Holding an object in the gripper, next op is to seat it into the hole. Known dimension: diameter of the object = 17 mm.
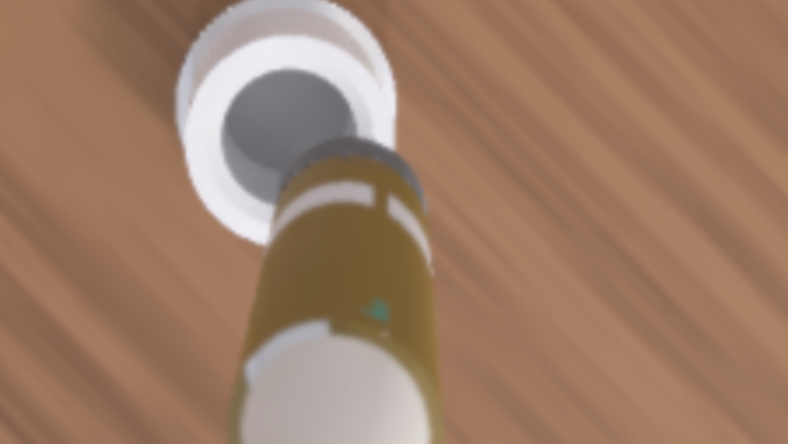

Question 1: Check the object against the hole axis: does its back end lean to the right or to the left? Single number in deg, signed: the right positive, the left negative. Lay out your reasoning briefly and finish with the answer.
Leading end at [351, 210]
50 mm back along its center line: [339, 374]
If it were straight, that would be at [386, 376]
The difference has a component of 47.3 px to the left
At about 11.77 px/mm, that's 47.3 / 11.77 = 4.0 mm
Its back end leans asin(4.0 / 50) = 5° that way, so its leading end points to the right
Final answer: -5

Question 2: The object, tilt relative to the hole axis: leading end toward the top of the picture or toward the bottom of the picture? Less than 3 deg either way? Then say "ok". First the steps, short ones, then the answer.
Leading end at [351, 210]
50 mm back along its center line: [339, 374]
If it were straight, that would be at [386, 376]
The difference has a component of 2.4 px toward the top of the picture
At about 12.01 px/mm, that's 2.4 / 12.01 = 0.2 mm
Its back end leans asin(0.2 / 50) = 0° that way
Final answer: ok

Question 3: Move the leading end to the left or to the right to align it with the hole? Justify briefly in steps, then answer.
Leading end at [351, 210], hole at [289, 141]
Gap along the axis ≈ 29.3 mm
Pushed straight in, it lands at [338, 147]
Its miss has a component of 48.4 px to the right
Scale that way ≈ 7.74 px/mm
Offset = 48.4 / 7.74 = 6.3 mm
Final answer: Left
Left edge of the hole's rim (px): [220, 141]
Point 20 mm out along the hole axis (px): [293, 182]
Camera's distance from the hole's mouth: 24.0 cm
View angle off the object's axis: 15 deg
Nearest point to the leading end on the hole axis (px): [296, 204]
